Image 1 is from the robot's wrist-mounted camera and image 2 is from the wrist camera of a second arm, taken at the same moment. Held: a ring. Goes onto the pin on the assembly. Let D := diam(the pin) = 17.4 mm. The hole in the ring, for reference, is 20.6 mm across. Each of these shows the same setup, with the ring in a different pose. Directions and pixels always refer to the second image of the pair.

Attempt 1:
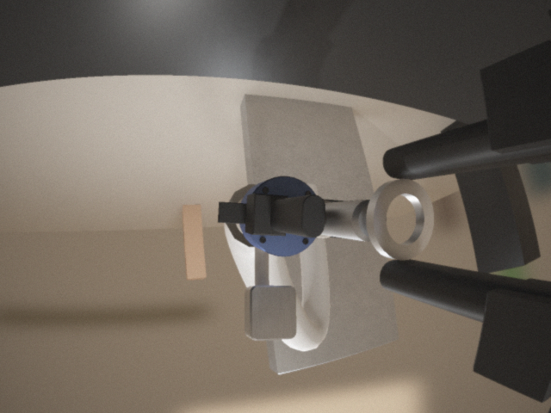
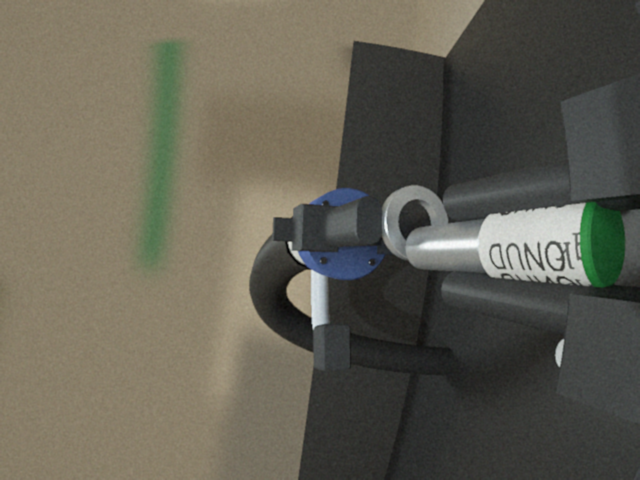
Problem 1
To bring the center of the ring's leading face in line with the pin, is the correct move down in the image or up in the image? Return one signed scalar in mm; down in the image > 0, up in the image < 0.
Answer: 10.8

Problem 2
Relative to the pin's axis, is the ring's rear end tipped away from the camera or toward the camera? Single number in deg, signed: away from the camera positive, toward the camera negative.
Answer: 0

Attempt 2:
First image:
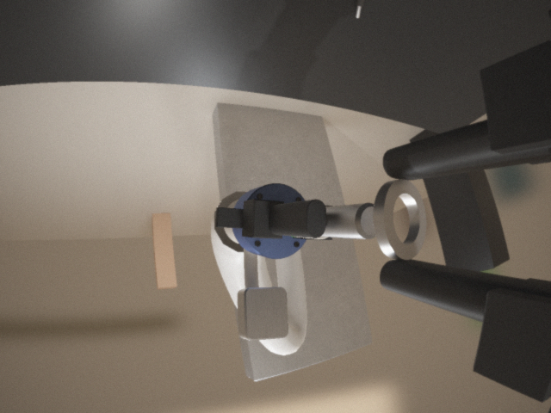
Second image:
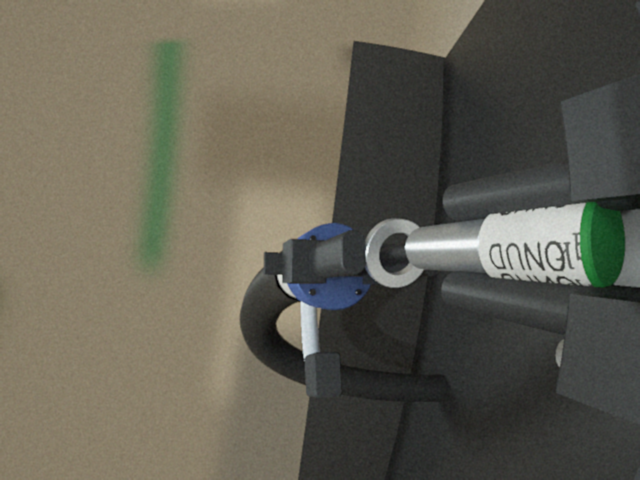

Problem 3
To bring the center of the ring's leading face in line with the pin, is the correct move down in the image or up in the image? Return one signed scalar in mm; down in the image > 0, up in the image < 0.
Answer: -2.4

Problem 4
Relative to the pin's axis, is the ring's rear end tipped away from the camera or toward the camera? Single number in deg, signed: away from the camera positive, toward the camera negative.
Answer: 4

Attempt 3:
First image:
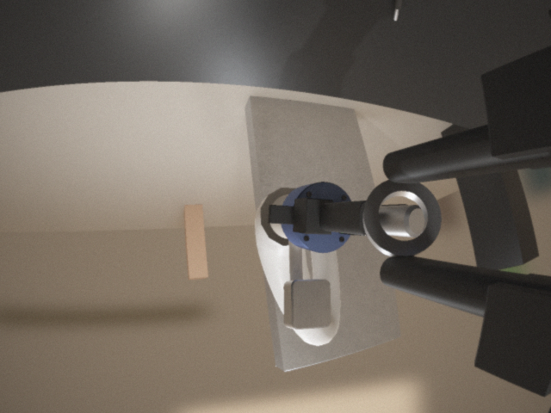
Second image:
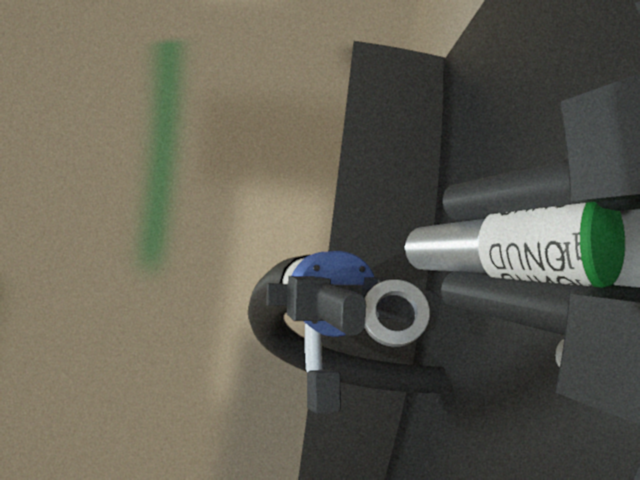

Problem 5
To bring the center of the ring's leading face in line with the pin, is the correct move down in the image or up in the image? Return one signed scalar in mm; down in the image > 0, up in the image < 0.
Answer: -29.0

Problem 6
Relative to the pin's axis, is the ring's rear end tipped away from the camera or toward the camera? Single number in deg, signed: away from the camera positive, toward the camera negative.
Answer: 23

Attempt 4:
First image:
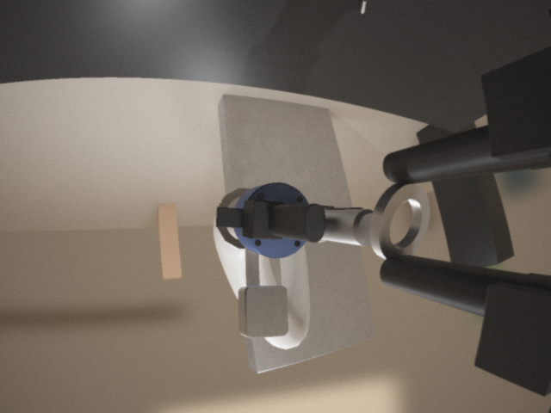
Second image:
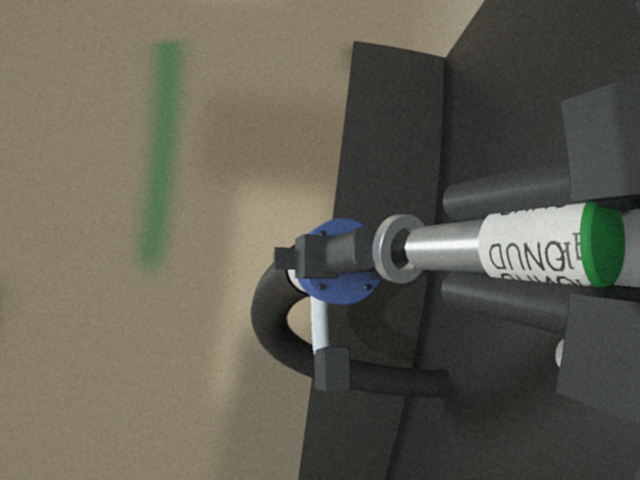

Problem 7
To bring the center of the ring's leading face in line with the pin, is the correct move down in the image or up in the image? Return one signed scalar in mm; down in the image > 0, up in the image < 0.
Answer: -0.3

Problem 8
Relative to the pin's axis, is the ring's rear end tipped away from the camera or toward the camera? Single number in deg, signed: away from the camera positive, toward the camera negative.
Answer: -13
